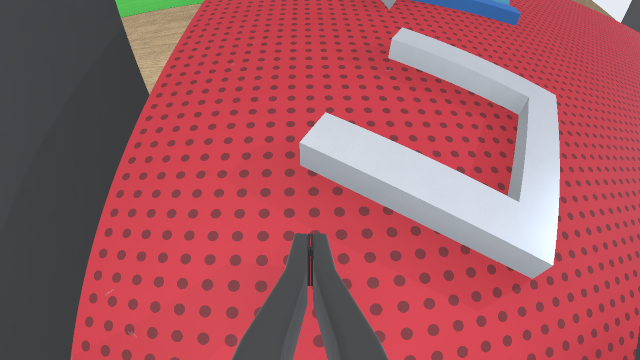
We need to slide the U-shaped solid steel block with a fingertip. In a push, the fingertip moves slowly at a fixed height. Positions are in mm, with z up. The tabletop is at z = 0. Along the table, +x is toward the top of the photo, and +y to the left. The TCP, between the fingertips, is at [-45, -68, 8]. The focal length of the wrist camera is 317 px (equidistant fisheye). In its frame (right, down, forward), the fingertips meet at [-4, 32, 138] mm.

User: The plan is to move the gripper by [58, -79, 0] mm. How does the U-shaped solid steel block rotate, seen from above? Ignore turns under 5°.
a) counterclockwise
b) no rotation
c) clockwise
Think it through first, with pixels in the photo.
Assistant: The push goes from [310, 251] to [447, 155].
In the photo, it goes mostly right.
The center of mass is at [482, 130].
The push's line passes through the center of mass.
Pushing right, through the center of mass, slides it with almost no turn.
Answer: b

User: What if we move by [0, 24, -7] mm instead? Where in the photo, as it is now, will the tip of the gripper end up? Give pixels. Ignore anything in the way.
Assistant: [259, 255]
